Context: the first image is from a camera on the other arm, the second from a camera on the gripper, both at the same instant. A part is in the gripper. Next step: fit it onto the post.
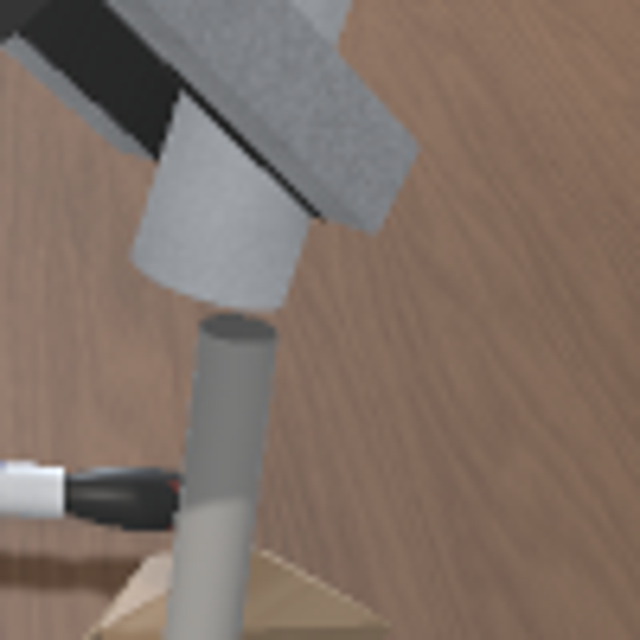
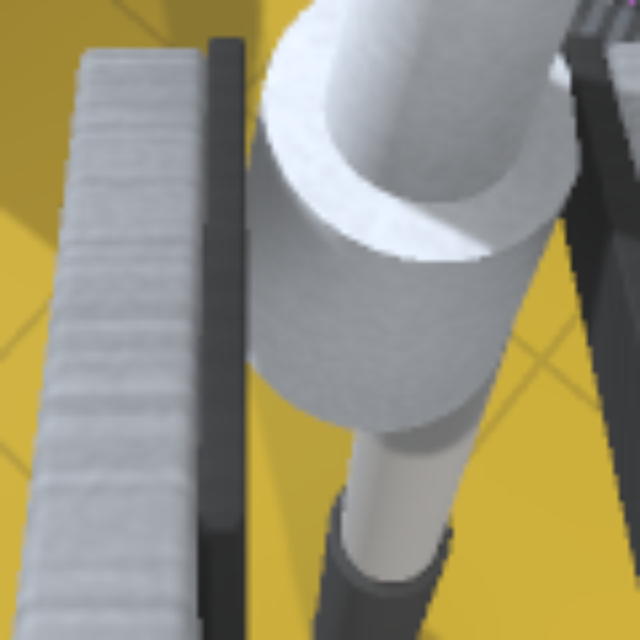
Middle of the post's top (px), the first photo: (238, 328)
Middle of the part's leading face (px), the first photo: (206, 281)
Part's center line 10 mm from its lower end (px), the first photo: (237, 184)
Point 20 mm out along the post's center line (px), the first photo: (262, 129)
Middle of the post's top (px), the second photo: (445, 308)
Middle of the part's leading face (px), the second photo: (367, 292)
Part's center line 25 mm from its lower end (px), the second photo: (445, 44)
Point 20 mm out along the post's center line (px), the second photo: (474, 190)
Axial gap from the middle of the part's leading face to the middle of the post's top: 3.5 mm
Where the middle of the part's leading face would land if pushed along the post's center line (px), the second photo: (365, 310)
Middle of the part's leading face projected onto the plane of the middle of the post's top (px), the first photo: (202, 315)
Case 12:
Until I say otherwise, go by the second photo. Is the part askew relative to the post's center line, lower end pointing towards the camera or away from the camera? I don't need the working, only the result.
Towards
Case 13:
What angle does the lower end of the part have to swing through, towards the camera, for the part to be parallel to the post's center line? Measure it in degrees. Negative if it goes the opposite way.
-11
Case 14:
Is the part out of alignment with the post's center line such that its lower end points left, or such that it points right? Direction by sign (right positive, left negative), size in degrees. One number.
-4
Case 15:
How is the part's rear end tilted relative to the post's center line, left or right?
Right
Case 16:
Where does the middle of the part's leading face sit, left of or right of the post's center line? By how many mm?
Left, 4.3 mm
